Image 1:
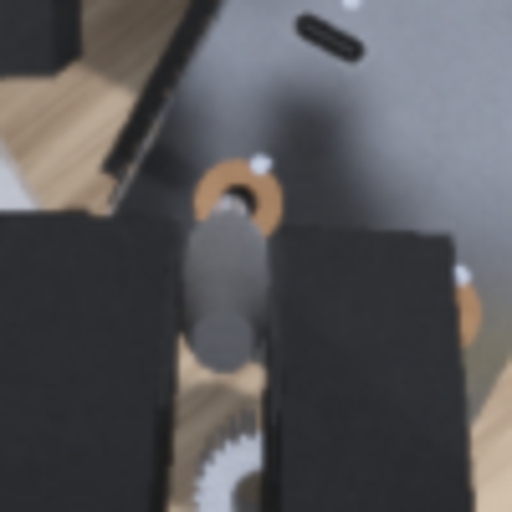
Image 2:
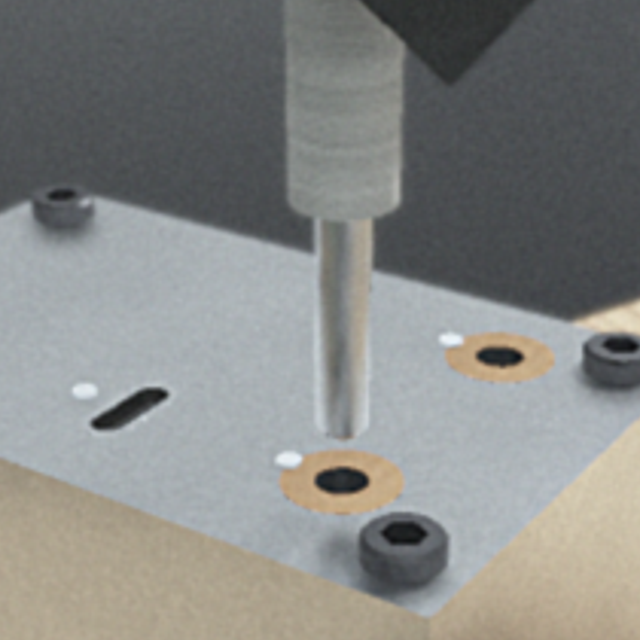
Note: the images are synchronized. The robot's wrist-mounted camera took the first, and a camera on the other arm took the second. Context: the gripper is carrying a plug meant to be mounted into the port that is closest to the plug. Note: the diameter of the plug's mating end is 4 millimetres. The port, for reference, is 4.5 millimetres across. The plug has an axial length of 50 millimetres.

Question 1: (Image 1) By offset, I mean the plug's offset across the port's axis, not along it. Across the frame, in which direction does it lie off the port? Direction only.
left

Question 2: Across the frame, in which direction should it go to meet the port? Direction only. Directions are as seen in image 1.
right
